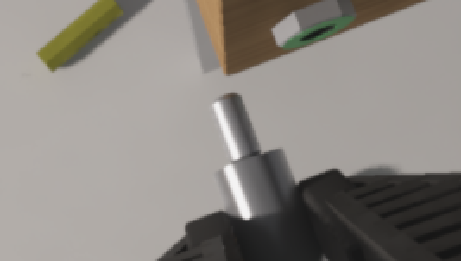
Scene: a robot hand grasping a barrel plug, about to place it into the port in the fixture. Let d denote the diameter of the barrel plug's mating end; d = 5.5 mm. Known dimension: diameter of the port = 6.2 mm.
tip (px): [223, 97]
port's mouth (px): [318, 32]
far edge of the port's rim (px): [318, 36]
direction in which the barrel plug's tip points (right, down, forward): [-0.34, -0.94, 0.06]
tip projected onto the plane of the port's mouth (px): [213, 71]
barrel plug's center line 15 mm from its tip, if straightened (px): [256, 184]
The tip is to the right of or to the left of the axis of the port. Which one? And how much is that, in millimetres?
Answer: 18 mm left
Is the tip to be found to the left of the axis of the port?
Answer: yes
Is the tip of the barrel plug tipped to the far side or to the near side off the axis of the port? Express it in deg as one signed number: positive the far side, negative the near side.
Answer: 0
